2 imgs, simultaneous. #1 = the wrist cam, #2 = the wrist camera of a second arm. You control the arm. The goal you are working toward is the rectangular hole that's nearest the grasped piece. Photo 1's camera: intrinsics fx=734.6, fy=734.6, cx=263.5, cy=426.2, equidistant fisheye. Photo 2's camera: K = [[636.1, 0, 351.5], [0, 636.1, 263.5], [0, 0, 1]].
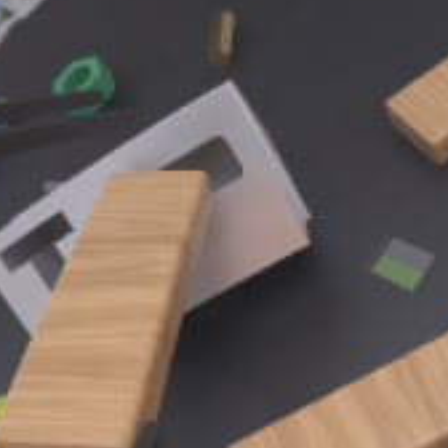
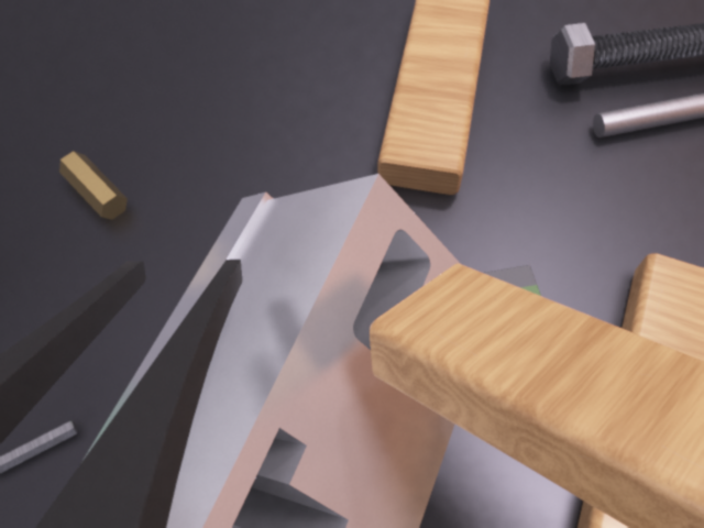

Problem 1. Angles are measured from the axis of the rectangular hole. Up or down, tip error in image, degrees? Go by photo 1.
Up 23°
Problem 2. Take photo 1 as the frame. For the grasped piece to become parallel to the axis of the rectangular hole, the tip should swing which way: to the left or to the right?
Left
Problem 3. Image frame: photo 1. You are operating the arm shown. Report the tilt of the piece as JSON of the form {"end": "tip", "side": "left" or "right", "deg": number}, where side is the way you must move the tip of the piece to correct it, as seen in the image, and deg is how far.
{"end": "tip", "side": "left", "deg": 5}
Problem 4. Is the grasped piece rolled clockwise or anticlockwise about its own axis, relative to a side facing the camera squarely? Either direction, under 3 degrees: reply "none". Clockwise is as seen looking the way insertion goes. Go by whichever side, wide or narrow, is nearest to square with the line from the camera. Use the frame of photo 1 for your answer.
Anticlockwise
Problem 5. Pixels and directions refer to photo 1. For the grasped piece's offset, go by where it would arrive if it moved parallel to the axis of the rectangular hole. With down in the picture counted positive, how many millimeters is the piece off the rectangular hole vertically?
2 mm
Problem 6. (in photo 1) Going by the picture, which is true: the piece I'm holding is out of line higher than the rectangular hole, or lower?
lower
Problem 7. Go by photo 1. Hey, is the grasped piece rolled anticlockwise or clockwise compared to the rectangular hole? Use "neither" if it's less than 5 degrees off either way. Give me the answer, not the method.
Clockwise
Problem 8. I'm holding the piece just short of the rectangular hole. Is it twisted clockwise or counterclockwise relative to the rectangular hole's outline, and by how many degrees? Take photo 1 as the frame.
Clockwise, 28 degrees.
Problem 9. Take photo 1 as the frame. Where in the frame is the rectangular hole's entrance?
(191, 178)
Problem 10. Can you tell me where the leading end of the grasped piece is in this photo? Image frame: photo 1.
(160, 191)
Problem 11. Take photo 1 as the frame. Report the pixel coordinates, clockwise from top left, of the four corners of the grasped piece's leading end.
(110, 174), (205, 171), (209, 208), (117, 210)
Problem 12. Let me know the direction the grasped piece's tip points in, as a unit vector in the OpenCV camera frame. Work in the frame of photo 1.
[0.10, -0.77, 0.63]
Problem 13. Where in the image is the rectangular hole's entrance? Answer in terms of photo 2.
(394, 294)
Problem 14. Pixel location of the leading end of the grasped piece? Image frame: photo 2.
(416, 316)
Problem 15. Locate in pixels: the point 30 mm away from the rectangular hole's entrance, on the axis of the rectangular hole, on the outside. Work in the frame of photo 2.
(480, 290)
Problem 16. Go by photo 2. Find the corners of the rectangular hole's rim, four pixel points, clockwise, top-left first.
(398, 224), (433, 260), (389, 366), (349, 332)
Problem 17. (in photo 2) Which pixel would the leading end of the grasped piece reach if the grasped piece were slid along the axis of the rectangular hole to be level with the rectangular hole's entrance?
(375, 317)
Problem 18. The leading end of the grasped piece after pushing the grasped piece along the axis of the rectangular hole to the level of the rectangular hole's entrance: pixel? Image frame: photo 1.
(166, 184)
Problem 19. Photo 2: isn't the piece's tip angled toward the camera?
yes
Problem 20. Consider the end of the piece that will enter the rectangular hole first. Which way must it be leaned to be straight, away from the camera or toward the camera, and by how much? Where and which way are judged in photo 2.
Away from the camera, 6°
